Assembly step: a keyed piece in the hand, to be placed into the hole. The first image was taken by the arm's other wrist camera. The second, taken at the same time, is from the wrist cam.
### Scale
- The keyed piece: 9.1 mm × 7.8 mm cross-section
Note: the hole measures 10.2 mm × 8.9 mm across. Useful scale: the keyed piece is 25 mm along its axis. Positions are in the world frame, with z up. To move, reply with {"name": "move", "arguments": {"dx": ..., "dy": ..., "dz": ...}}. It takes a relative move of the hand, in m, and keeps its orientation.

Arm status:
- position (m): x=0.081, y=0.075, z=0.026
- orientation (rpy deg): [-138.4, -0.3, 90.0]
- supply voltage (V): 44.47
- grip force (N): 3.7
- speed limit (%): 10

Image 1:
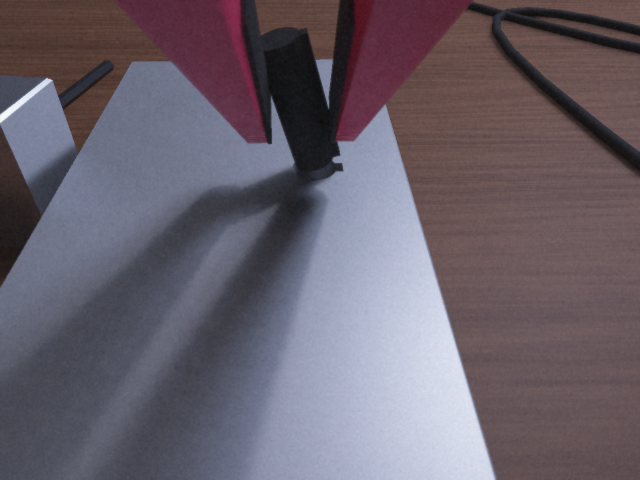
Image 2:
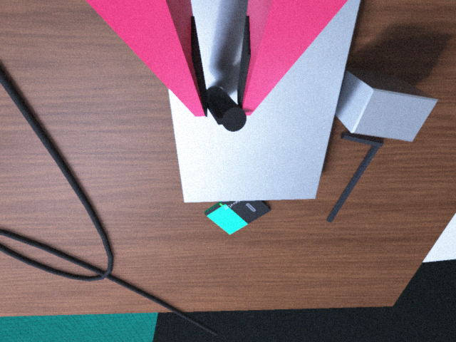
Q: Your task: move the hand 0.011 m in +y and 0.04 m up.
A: {"name": "move", "arguments": {"dx": 0.000, "dy": 0.011, "dz": 0.040}}
